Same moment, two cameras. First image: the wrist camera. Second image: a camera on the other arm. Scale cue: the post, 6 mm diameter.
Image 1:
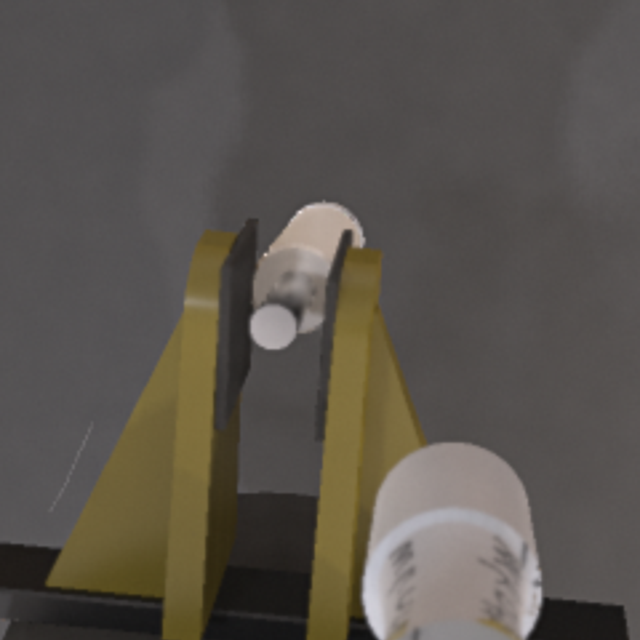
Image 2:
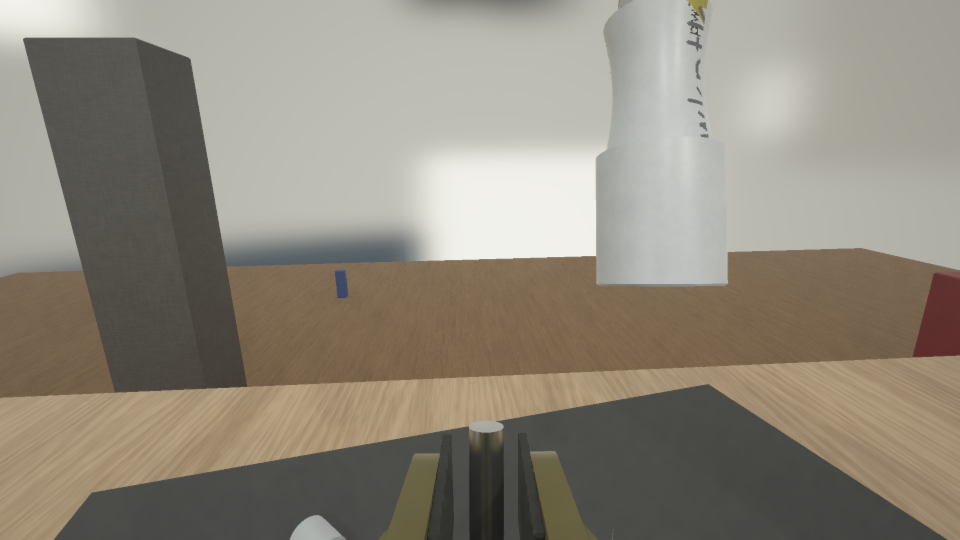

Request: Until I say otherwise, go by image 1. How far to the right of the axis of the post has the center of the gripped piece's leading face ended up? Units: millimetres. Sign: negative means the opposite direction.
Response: 26.3
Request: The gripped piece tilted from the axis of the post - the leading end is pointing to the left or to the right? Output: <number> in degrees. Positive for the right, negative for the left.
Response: 0.0
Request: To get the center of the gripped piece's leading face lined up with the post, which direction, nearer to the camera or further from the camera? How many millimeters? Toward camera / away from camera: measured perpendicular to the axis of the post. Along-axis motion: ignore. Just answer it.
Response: Nearer, 9.8 mm
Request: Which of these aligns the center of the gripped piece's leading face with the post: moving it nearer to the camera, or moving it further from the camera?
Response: Nearer
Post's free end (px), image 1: [273, 327]
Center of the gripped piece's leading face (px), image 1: [452, 514]
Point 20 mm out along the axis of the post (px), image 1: [247, 370]
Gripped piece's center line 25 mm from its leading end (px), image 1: [453, 623]
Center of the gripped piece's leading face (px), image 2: [658, 285]
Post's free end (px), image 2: [486, 426]
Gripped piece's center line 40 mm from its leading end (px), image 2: [655, 11]
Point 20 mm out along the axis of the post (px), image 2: [485, 310]
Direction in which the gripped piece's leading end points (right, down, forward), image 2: [0.00, 1.00, -0.02]
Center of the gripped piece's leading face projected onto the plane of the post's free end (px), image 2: [660, 455]
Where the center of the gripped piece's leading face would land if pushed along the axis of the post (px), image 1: [451, 440]
